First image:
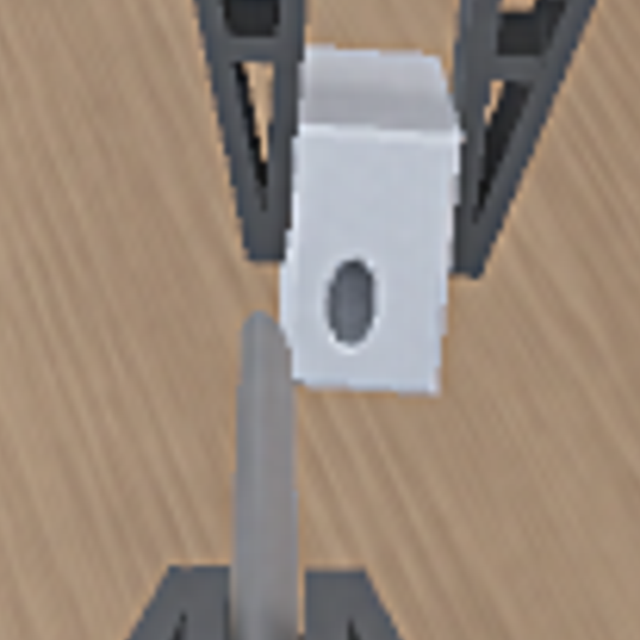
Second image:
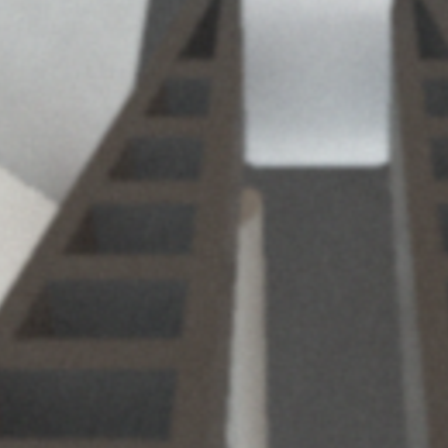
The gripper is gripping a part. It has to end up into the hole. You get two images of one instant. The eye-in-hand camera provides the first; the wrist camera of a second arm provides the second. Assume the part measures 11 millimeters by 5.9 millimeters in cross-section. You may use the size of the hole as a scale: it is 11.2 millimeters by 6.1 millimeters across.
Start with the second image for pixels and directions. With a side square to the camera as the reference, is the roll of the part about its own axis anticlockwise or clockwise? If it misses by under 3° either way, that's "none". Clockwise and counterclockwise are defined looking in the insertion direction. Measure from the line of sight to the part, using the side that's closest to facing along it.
anticlockwise
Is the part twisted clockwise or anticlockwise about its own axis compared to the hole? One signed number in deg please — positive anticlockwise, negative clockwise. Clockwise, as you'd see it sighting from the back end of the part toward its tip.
15.5
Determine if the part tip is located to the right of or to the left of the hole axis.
left
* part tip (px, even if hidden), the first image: (266, 354)
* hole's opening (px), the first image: (352, 305)
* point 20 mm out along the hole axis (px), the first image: (357, 358)
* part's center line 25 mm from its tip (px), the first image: (265, 435)
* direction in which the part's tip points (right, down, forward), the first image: [0.01, -0.27, 0.96]
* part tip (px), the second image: (241, 206)
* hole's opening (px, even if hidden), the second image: (306, 83)
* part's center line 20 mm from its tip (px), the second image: (244, 308)
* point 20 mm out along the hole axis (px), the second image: (306, 192)
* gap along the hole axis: 22.3 mm
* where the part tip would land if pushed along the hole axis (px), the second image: (238, 85)
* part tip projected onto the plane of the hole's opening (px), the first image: (266, 295)
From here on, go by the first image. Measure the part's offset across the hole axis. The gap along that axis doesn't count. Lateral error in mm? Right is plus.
-10.4 mm
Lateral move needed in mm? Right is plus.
10.4 mm
